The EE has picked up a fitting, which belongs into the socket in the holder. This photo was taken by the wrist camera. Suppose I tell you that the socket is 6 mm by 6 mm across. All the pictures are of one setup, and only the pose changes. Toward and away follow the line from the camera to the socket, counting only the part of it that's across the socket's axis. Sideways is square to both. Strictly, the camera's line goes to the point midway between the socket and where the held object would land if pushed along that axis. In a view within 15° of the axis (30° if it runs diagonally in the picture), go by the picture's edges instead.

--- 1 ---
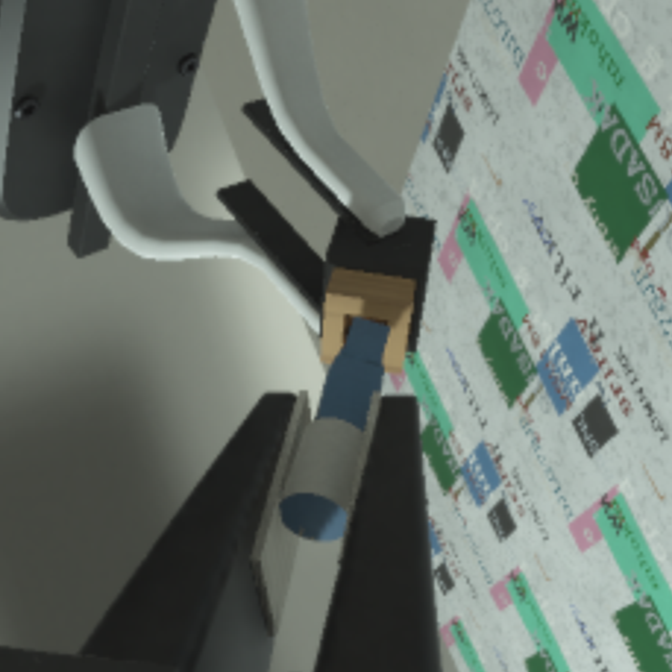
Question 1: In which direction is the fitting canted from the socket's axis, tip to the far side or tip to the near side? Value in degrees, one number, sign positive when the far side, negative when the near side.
0
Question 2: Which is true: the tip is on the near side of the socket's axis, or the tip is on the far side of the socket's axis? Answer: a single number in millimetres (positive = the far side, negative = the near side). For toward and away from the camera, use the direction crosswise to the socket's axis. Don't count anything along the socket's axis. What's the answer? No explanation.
-1.4
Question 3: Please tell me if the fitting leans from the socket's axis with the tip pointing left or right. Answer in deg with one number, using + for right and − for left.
2
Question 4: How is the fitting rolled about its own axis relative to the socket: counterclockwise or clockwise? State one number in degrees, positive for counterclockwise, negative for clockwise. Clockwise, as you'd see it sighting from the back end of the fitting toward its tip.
-9
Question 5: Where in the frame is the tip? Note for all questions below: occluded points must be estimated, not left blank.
(368,335)
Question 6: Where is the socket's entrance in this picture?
(364,335)
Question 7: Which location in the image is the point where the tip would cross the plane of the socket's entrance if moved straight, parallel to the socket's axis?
(370,328)
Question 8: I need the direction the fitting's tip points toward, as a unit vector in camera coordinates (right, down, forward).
[0.05, -0.53, 0.85]

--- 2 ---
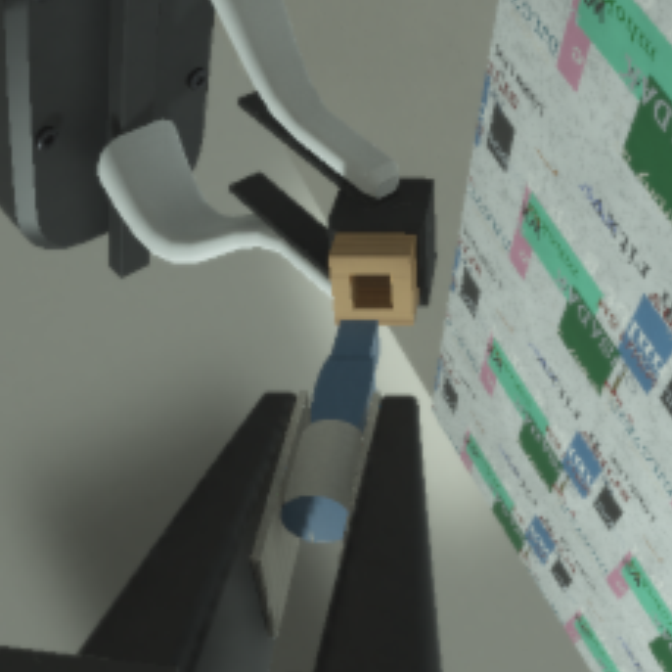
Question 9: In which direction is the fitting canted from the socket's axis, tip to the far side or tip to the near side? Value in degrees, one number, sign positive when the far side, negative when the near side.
0
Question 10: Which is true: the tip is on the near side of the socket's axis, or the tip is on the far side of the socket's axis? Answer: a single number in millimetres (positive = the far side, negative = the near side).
0.0
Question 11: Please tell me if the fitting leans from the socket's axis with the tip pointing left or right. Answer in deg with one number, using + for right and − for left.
0
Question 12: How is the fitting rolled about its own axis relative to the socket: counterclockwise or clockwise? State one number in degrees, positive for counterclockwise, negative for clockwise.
0
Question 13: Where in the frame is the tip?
(360,334)
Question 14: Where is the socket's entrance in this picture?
(371,291)
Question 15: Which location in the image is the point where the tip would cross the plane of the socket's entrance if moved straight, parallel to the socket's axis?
(371,291)
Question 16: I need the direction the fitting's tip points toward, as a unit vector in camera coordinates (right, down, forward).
[0.01, -0.54, 0.84]

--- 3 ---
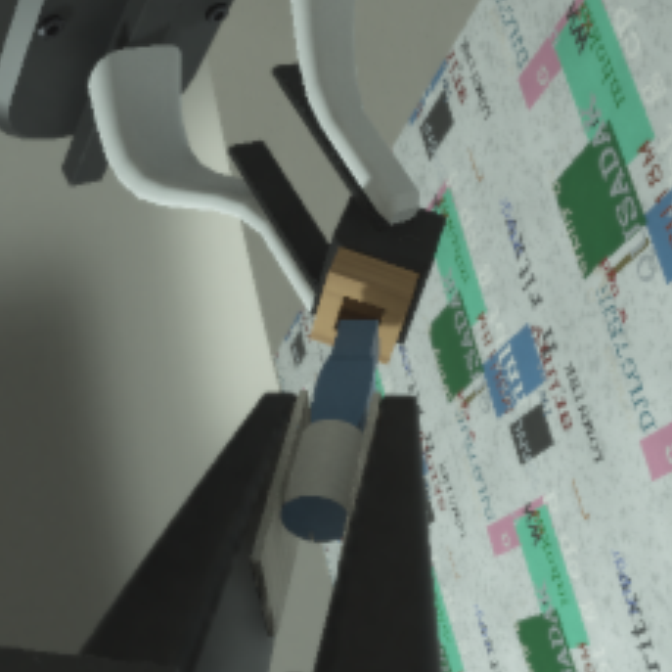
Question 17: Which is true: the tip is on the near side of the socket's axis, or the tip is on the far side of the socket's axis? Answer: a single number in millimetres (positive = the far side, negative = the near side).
0.8
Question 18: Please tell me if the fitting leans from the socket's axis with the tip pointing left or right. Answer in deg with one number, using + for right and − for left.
-3
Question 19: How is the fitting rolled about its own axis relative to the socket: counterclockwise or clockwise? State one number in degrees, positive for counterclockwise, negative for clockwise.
19
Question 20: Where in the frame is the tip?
(360,334)
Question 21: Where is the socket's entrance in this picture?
(359,319)
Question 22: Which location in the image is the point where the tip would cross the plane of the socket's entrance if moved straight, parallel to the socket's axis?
(363,326)
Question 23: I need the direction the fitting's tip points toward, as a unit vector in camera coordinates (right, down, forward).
[0.01, -0.54, 0.84]

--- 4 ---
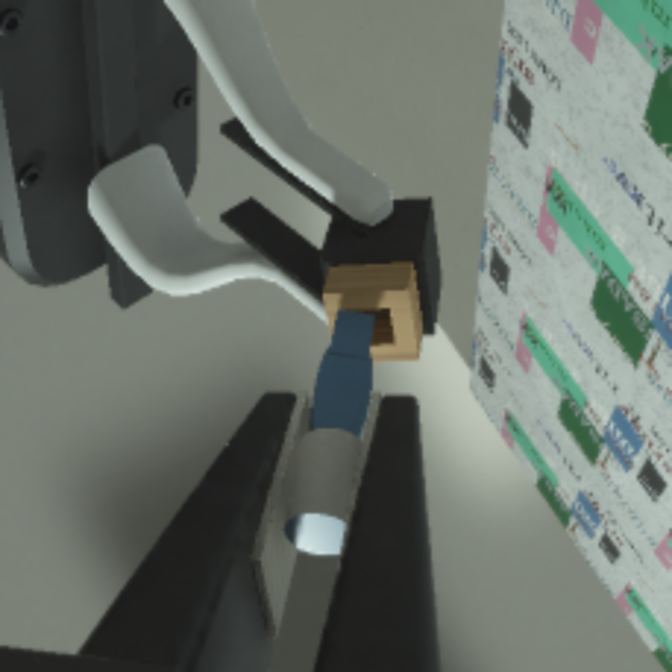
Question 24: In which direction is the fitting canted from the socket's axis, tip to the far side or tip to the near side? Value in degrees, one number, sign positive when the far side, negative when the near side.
-4
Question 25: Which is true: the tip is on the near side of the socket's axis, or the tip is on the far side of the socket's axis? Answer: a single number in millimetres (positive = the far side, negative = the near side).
-0.2
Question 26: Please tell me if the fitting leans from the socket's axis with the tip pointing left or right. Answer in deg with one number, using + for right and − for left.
-2
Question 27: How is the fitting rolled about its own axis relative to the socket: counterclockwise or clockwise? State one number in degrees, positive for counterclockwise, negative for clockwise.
-17
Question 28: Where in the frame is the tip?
(354,325)
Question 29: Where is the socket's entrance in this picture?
(371,327)
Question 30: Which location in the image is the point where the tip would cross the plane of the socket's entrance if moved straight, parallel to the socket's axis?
(354,322)
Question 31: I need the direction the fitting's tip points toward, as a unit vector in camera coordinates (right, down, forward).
[-0.01, -0.63, 0.78]

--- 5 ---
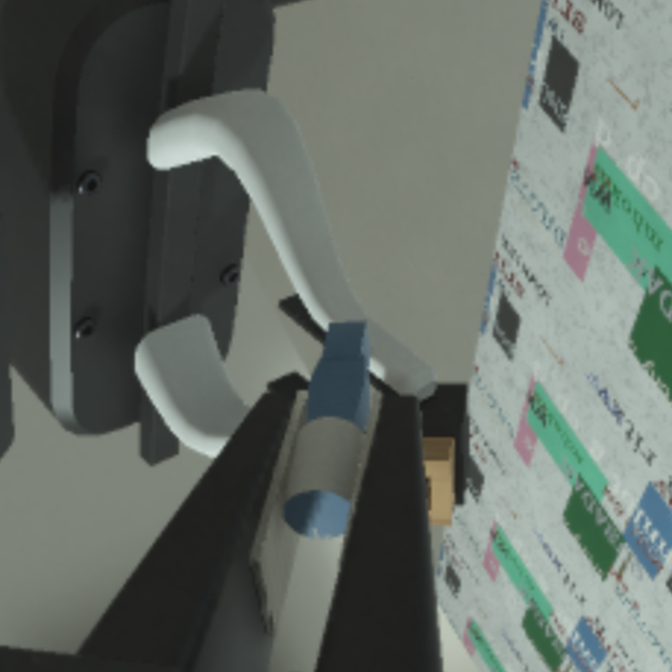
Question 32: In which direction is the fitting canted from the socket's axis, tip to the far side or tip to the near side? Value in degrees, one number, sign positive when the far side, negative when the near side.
-7
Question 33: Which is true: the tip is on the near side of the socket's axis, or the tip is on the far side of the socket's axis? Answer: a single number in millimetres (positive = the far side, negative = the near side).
-24.9
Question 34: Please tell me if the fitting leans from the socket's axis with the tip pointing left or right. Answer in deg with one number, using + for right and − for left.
-5
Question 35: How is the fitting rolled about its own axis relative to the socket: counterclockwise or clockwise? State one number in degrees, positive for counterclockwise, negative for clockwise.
5
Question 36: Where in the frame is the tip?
(350,336)
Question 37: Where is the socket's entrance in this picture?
(411,493)
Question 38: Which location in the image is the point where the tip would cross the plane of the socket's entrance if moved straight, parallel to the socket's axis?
(354,326)
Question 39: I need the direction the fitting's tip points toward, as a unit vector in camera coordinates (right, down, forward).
[-0.04, -0.52, 0.86]

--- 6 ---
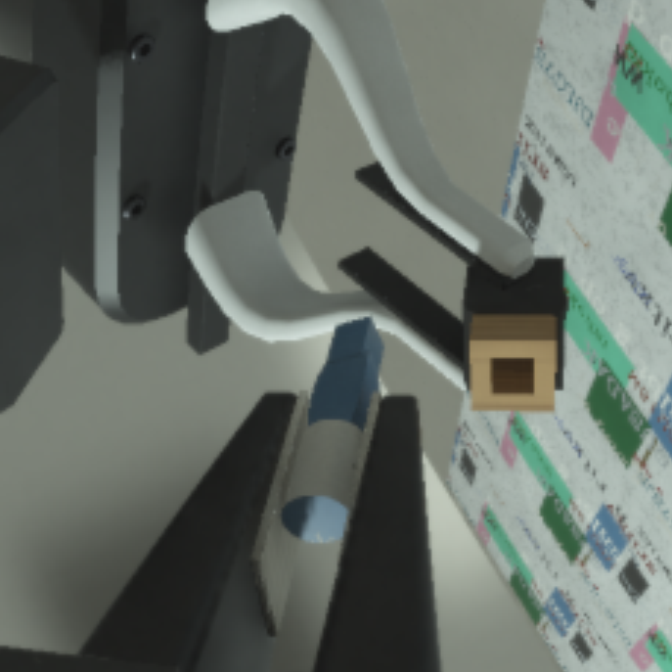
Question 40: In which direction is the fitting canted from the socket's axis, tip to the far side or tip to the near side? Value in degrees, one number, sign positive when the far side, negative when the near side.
-4
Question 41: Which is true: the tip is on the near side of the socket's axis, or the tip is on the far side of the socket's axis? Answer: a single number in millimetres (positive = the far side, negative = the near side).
-3.1
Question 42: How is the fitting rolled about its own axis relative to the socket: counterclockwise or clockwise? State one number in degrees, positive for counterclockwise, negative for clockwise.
17
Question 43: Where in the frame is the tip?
(360,334)
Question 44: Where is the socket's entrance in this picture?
(512,376)
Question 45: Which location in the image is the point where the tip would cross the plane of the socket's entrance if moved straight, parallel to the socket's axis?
(361,333)
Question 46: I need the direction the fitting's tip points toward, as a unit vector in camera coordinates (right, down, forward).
[0.01, -0.54, 0.84]

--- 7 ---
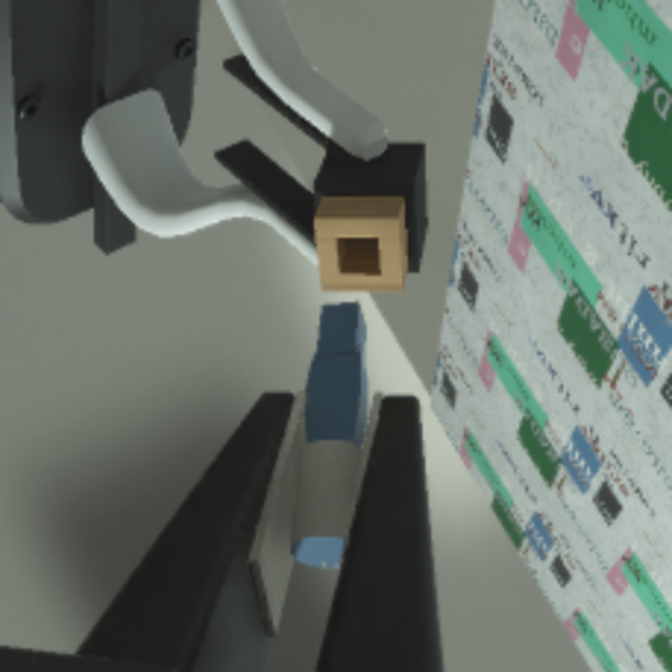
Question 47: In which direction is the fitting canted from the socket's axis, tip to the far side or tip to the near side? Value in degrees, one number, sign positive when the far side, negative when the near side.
-13
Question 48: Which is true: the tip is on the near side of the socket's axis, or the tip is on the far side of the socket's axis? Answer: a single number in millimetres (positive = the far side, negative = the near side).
3.8
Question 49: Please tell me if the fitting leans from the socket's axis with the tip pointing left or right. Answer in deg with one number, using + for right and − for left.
-8
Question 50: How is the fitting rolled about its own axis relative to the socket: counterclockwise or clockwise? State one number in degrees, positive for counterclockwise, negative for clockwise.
6
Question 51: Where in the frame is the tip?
(344,315)
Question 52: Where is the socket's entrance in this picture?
(358,256)
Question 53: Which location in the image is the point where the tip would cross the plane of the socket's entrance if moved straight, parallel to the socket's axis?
(354,278)
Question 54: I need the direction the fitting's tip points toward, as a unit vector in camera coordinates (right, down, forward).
[-0.05, -0.73, 0.68]

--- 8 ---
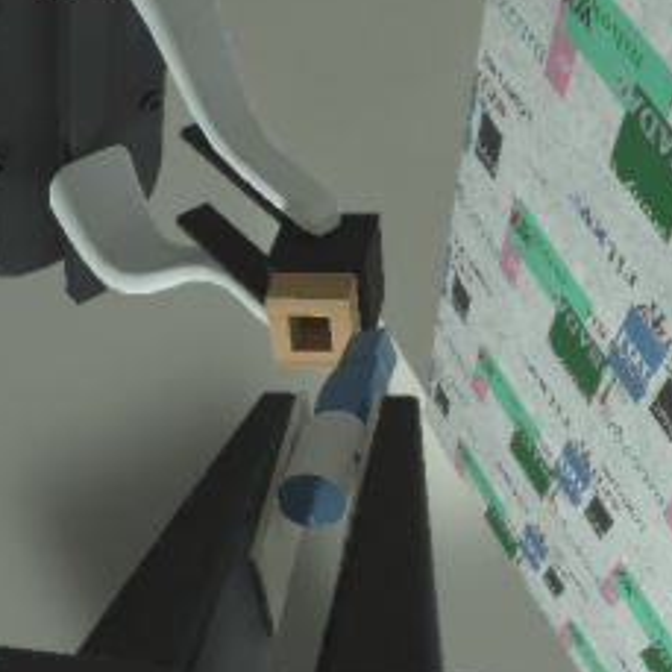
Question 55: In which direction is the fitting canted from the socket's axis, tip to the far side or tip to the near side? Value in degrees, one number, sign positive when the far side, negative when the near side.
5
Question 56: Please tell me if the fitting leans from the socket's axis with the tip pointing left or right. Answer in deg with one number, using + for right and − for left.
5
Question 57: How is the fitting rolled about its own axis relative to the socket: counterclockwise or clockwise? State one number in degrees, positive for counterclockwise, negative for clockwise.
17
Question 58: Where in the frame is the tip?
(375,345)
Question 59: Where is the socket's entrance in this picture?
(310,334)
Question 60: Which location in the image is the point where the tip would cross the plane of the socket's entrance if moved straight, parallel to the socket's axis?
(377,336)
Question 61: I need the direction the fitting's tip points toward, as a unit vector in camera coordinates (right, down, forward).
[0.07, -0.44, 0.90]
